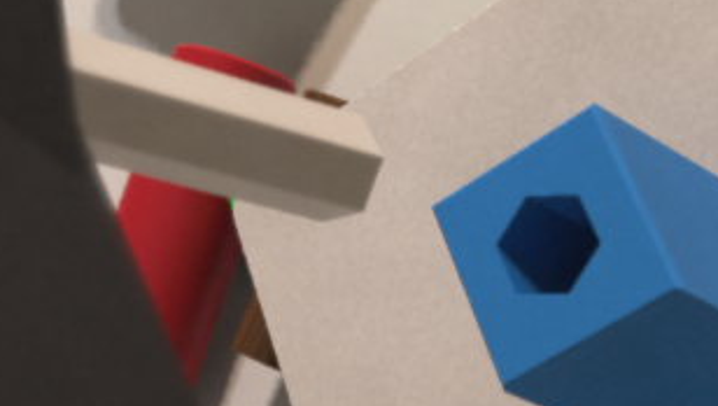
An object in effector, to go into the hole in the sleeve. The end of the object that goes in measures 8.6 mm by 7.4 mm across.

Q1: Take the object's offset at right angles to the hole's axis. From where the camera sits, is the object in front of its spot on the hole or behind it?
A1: in front
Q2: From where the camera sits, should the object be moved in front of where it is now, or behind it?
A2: behind
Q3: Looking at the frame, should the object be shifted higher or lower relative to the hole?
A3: Higher
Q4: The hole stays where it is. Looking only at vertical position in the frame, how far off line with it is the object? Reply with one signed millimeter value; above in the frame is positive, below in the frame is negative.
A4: -2.0 mm
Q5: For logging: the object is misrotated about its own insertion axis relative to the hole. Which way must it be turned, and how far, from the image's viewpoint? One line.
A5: clockwise 7 degrees
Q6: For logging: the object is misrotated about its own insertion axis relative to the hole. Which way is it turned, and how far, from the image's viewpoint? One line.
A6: counterclockwise 7 degrees
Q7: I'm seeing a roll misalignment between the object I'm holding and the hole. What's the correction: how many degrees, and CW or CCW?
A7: 7° CW
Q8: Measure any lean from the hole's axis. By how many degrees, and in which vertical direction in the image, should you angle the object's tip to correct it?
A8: 8° down
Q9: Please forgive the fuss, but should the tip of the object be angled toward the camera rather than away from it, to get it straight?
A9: No
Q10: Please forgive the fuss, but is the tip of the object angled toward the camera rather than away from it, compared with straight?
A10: Yes
